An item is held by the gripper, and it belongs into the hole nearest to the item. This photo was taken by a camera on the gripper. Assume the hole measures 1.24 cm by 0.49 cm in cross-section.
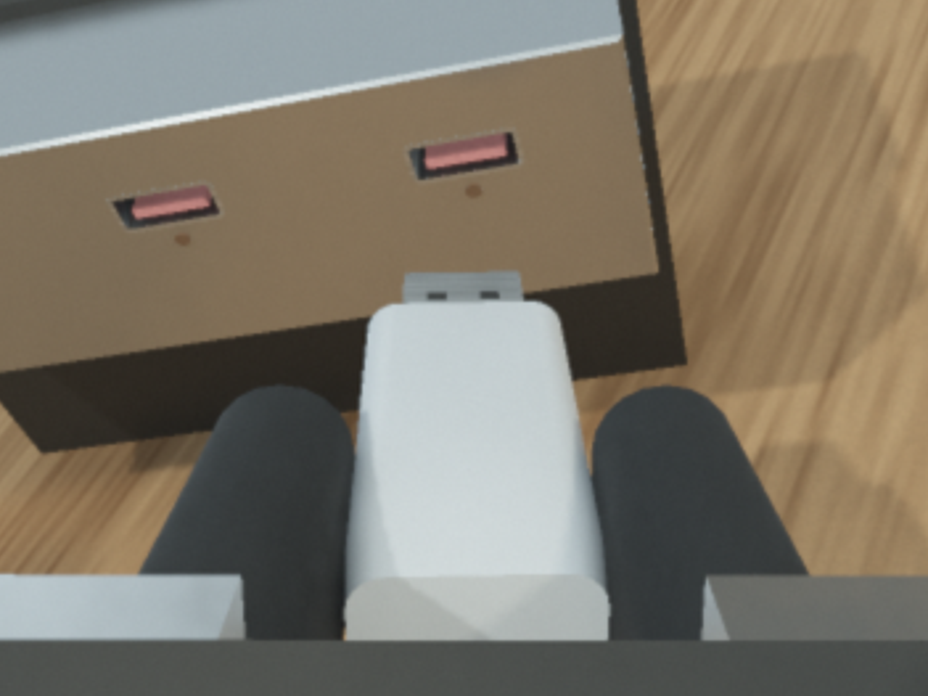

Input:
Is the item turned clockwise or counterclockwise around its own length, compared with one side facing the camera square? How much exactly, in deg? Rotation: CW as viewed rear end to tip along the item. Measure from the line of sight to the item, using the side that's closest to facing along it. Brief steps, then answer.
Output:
Across its tip, its midline runs from (404, 291) to (519, 289)
Square to the camera, that would run from (405, 293) to (519, 288)
So it's rolled about 2° clockwise
Answer: Clockwise, 2°
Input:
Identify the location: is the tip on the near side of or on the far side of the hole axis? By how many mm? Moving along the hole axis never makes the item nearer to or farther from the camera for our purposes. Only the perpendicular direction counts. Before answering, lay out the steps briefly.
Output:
Tip at (462, 290), hole at (464, 156)
Gap along the axis ≈ 21.6 mm
Pushed straight in, it lands at (463, 157)
Its miss has a component of 0.7 px to the far side
Scale that way ≈ 6.6 px/mm
Offset = 0.7 / 6.6 = 0.1 mm
Answer: Far side, 0.1 mm
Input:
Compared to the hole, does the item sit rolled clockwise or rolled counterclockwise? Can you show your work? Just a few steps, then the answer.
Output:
Across its tip, its midline runs from (404, 291) to (519, 289)
Matched to the hole, that would run from (406, 302) to (518, 278)
So it's rolled about 12° clockwise
Answer: Clockwise
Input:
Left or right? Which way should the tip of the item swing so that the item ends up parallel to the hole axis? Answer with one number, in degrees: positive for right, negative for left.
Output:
1
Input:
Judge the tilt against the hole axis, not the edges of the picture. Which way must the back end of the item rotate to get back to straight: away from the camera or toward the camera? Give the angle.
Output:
Away from the camera, 20°
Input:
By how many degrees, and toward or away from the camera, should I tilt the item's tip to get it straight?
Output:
20 degrees, toward the camera.
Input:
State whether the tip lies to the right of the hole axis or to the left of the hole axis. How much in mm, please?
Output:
Left, 0.1 mm
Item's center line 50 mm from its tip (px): (476, 615)
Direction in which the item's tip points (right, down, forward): [-0.02, -0.45, 0.89]
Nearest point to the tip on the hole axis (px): (462, 290)
